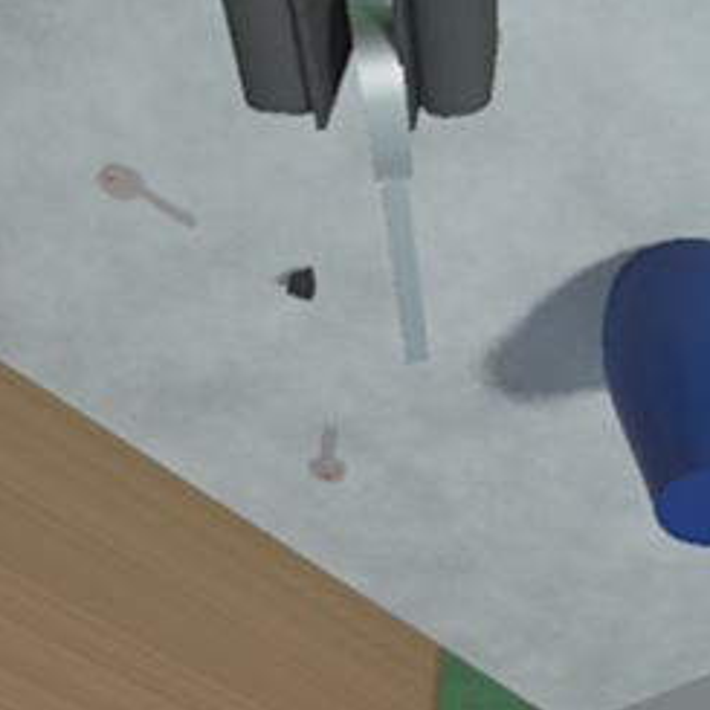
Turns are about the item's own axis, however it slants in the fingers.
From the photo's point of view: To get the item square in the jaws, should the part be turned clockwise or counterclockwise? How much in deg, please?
Clockwise, 15°
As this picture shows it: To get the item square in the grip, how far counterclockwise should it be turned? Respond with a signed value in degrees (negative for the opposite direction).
-15
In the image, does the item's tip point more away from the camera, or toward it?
Away
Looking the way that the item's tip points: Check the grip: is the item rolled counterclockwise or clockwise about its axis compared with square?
Counterclockwise
